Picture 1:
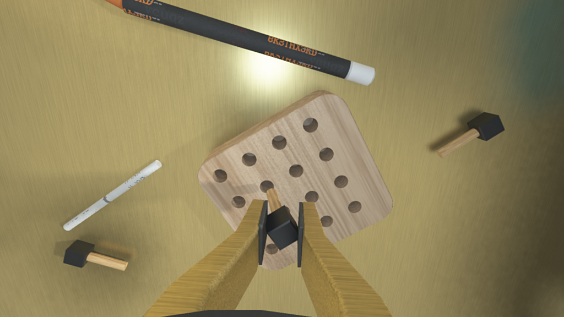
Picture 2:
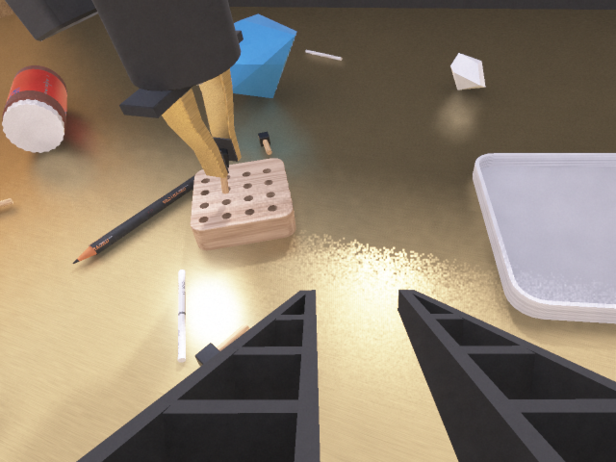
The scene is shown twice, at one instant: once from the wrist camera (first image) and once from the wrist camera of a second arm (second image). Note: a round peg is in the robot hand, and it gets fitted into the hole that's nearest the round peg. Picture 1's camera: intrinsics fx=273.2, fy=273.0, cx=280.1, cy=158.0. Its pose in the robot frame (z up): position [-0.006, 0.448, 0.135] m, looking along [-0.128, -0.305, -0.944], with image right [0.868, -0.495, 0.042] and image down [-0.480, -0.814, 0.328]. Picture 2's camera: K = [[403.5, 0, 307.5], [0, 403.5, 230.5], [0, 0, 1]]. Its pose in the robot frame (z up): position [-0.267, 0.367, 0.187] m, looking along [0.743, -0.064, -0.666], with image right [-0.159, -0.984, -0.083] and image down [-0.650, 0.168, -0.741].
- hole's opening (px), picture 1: (266, 186)
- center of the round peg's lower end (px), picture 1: (271, 193)
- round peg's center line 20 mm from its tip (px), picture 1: (279, 218)
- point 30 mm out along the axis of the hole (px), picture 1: (266, 222)
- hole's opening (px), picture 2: (226, 202)
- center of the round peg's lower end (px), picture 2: (225, 192)
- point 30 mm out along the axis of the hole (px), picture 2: (216, 165)
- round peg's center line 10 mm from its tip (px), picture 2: (223, 179)
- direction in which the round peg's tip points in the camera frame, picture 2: [-0.01, 0.82, 0.58]
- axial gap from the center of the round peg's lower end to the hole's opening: 7.1 mm
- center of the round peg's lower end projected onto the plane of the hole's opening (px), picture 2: (227, 200)
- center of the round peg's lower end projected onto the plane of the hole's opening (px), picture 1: (271, 186)

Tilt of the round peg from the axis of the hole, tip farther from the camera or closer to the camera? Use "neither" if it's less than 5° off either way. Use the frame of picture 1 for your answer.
neither

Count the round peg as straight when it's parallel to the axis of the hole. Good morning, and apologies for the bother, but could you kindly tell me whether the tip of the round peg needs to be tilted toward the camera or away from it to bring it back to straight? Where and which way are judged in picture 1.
Away

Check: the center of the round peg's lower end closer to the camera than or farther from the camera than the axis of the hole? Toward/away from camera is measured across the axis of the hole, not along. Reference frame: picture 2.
farther
